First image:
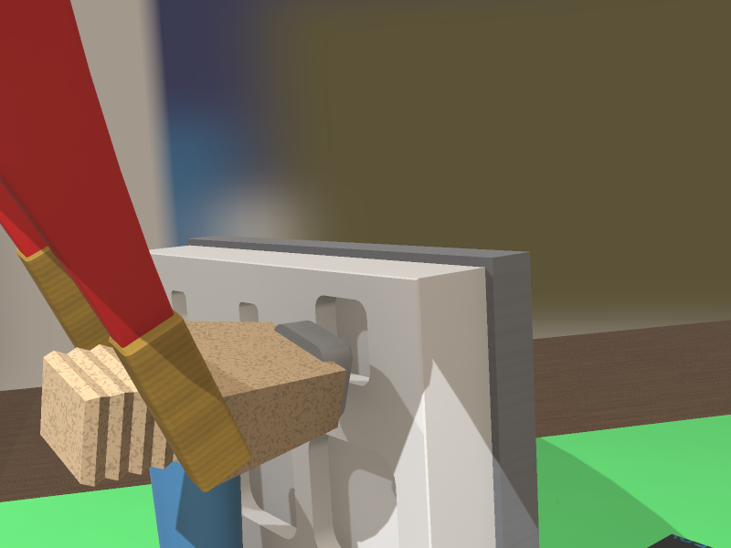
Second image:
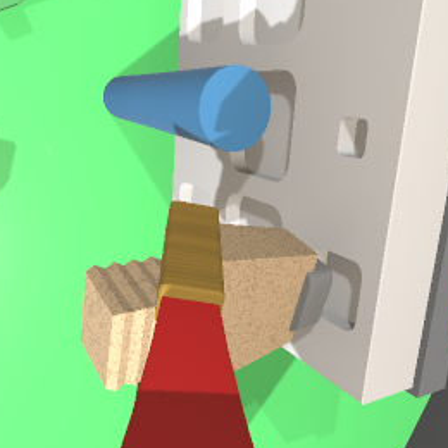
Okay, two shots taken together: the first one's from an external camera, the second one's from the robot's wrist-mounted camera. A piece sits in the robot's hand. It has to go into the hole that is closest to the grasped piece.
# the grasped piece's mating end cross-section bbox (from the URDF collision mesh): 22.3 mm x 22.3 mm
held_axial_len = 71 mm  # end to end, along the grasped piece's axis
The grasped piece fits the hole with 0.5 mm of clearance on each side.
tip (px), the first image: [324, 368]
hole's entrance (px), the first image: [341, 339]
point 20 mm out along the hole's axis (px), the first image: [279, 352]
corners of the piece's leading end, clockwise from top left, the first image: [306, 318], [354, 346], [343, 420], [296, 388]
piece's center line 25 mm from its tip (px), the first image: [245, 383]
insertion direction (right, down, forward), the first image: [0.78, -0.12, 0.62]
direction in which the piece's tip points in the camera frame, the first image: [0.76, -0.08, 0.64]
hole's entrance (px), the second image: [332, 288]
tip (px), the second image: [304, 282]
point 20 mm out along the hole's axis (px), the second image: [283, 297]
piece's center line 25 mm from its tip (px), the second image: [243, 295]
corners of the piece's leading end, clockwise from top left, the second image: [293, 238], [335, 272], [317, 326], [278, 289]
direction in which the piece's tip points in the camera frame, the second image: [0.83, -0.11, 0.54]
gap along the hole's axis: 5.9 mm
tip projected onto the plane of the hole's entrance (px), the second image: [318, 279]
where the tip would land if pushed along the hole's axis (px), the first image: [341, 364]
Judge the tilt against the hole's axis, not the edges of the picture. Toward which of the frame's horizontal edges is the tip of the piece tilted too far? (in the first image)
Toward the bottom edge
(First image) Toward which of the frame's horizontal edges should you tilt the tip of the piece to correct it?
Toward the top edge
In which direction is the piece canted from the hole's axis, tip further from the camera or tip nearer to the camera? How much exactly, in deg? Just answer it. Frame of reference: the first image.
2° further
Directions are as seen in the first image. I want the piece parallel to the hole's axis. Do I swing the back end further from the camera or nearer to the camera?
further
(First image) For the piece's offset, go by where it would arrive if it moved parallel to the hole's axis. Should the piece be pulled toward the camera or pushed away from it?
pulled
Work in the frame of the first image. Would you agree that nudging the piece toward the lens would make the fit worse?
No
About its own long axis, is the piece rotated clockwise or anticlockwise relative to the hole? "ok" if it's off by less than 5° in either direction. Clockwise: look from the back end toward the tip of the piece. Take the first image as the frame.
clockwise
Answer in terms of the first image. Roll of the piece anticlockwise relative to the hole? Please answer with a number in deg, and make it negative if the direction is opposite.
-15
